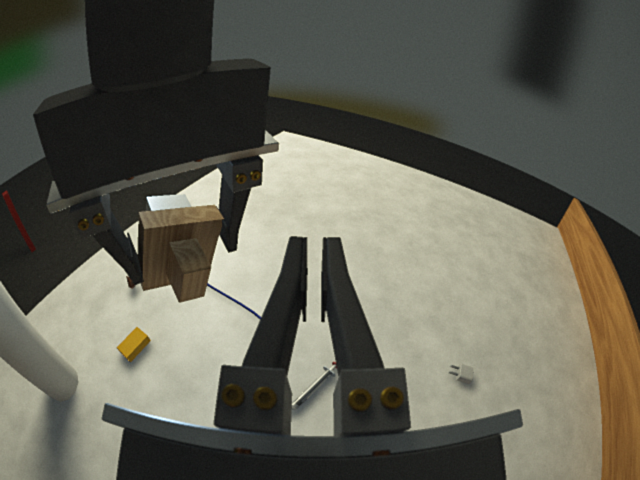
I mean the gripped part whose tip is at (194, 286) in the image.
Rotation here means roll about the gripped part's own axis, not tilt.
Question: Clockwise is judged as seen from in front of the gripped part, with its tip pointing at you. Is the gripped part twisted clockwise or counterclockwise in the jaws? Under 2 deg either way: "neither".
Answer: Clockwise
